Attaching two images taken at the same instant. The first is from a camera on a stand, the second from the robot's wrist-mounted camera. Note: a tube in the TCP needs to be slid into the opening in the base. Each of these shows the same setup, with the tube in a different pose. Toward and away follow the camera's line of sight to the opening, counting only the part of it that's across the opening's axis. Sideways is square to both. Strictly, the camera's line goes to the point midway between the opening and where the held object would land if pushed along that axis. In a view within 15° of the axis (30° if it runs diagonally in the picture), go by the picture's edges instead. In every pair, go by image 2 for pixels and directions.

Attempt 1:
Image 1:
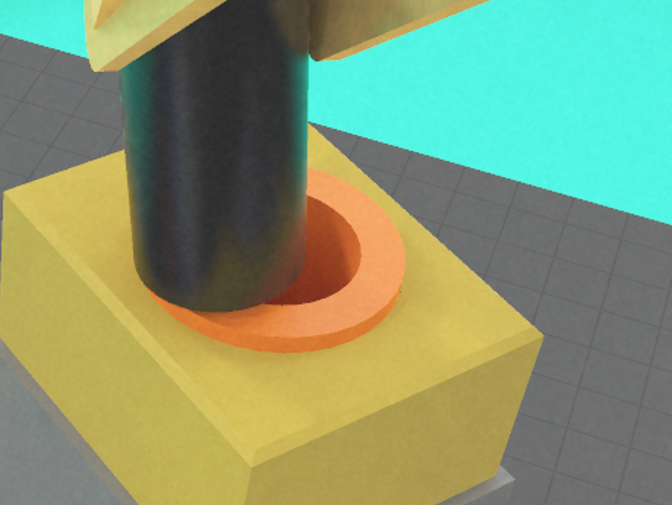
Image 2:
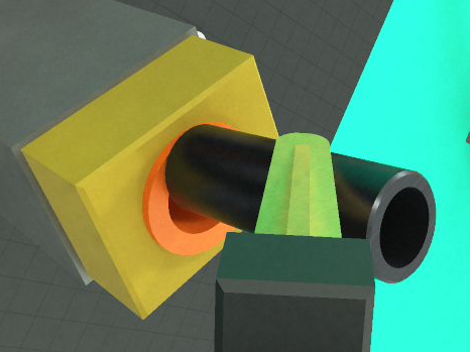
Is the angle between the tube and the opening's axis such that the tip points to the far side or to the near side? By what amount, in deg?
5° to the far side

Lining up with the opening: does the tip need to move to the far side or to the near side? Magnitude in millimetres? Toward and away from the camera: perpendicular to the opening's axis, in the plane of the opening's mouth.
7.1 mm to the far side
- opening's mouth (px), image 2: (206, 190)
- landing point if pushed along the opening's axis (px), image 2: (197, 165)

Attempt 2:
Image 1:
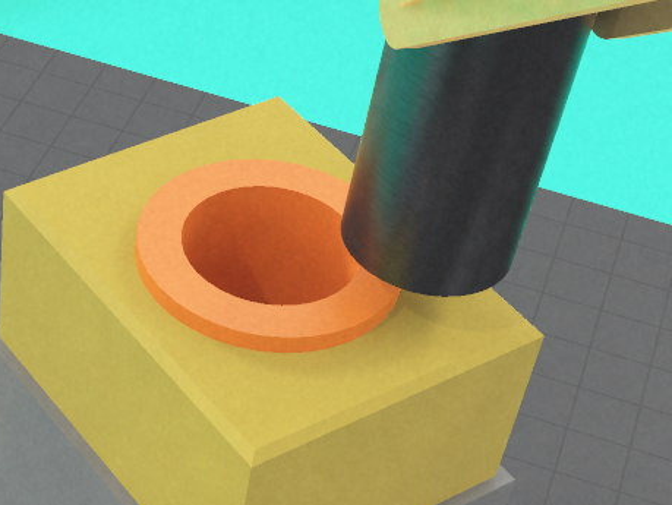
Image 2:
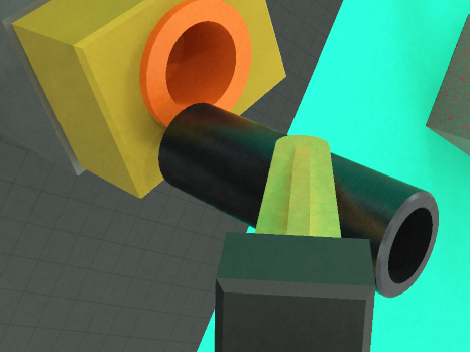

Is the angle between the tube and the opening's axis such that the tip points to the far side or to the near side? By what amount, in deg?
2° to the near side
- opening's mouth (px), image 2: (202, 66)
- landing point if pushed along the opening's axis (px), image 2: (176, 137)

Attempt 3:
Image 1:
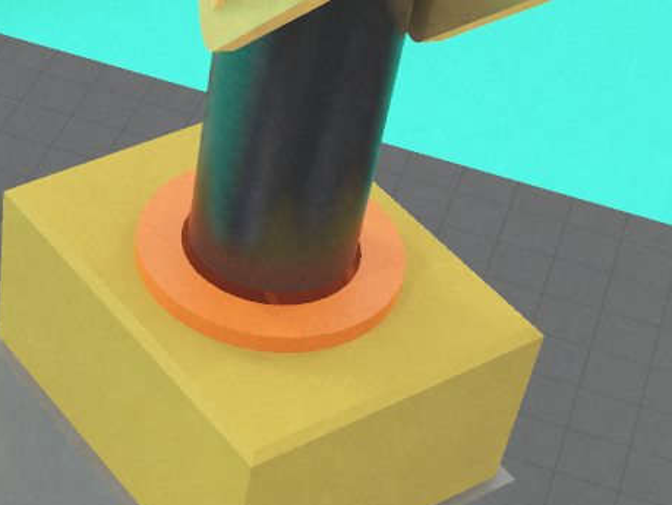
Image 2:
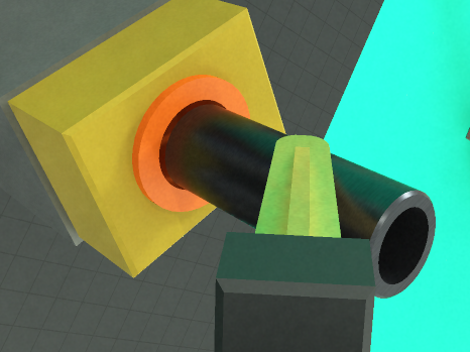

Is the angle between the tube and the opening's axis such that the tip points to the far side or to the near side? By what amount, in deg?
0°

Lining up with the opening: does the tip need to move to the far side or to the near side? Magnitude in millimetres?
0.0 mm
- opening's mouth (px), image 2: (198, 144)
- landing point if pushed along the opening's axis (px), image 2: (198, 144)

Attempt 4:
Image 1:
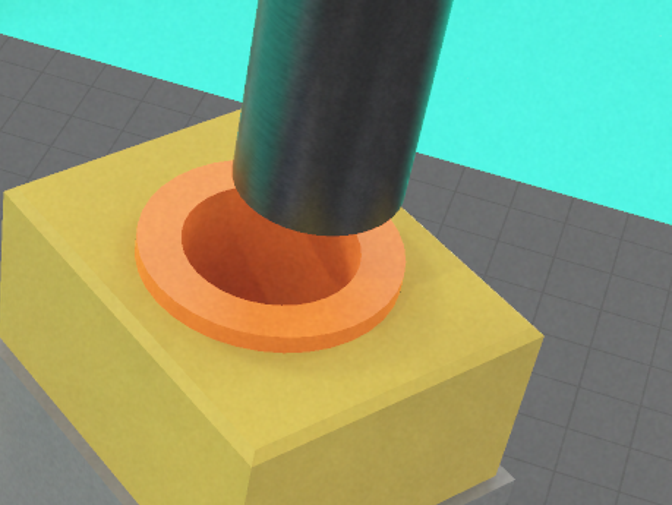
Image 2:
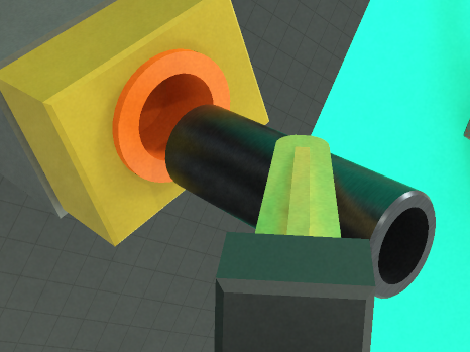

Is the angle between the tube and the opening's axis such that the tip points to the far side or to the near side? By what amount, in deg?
0°

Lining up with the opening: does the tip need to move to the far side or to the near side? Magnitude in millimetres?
2.1 mm to the near side
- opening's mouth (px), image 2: (177, 117)
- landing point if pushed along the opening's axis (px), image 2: (176, 134)
